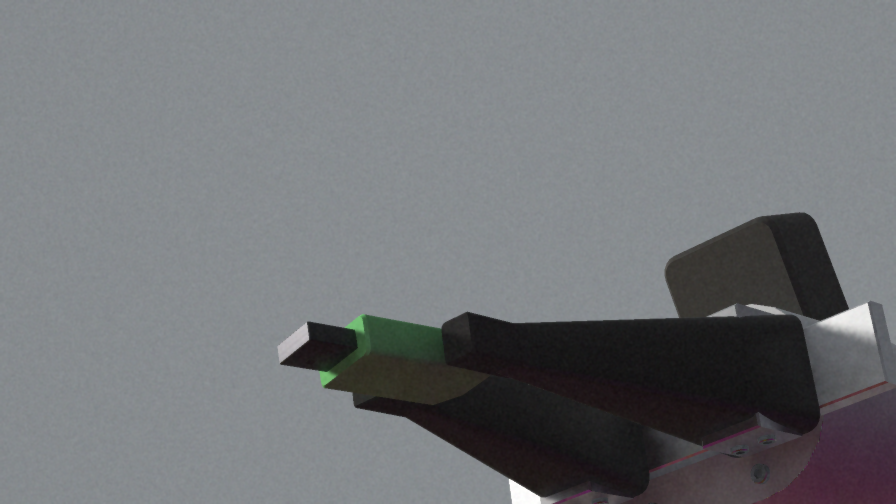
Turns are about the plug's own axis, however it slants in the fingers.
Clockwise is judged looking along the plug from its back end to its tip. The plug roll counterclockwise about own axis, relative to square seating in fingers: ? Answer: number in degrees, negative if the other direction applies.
-5

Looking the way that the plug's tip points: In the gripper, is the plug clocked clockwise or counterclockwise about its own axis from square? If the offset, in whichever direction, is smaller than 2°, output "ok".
clockwise
